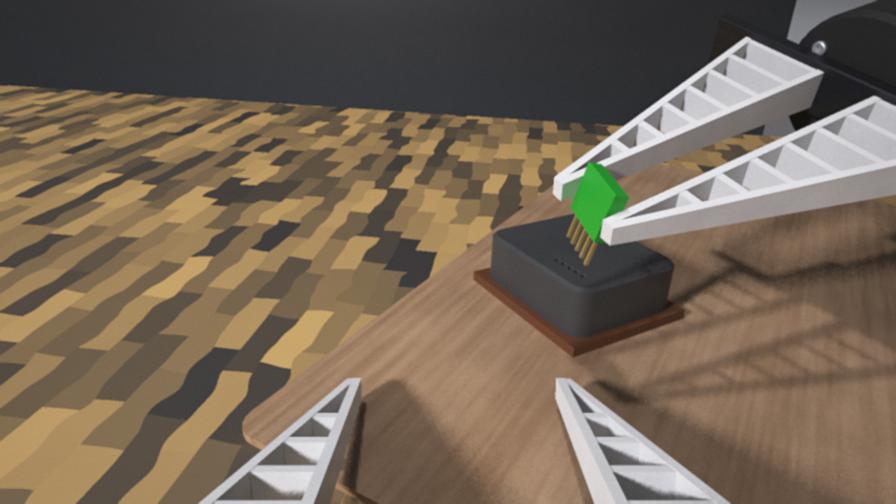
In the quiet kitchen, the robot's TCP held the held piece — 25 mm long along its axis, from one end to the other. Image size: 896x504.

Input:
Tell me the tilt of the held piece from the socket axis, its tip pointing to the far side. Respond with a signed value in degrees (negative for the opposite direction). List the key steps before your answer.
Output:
If it were straight, the held piece would be seen about 66° from end-on
It's seen about 61° from end-on
Its rear end leans 66 - 61 = 5° to the near side, so its tip points to the far side
=> 5

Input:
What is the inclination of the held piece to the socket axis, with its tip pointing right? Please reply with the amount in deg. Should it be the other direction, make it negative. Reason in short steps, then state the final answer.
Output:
Tip at x=576, y=250
20 mm back along its center line: x=602, y=193
If it were straight, that would be at x=585, y=187
The difference has a component of 17.5 px right
At about 3.6 px/mm, that's 17.5 / 3.6 = 4.9 mm
Its rear end leans asin(4.9 / 20) = 14° that way, so its tip points left
=> -14

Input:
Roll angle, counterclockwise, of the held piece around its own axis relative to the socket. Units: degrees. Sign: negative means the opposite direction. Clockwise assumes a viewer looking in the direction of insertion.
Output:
-17

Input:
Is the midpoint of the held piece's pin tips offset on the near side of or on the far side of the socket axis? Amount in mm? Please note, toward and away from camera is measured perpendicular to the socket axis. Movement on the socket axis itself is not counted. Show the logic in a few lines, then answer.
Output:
Tip at x=576, y=250, socket at x=569, y=267
Gap along the axis ≈ 20.9 mm
Pushed straight in, it lands at x=568, y=310
Its miss has a component of 42.2 px to the near side
Scale that way ≈ 1.39 px/mm
Offset = 42.2 / 1.39 = 30.4 mm
=> Near side, 30.4 mm

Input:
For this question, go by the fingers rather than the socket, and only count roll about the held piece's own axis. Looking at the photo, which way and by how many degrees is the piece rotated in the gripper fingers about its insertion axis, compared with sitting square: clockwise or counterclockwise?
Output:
clockwise, 17°

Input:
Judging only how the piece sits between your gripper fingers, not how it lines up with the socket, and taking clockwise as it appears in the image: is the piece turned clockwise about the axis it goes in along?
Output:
Yes

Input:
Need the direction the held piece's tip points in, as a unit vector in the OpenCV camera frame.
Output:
[-0.24, 0.80, 0.55]
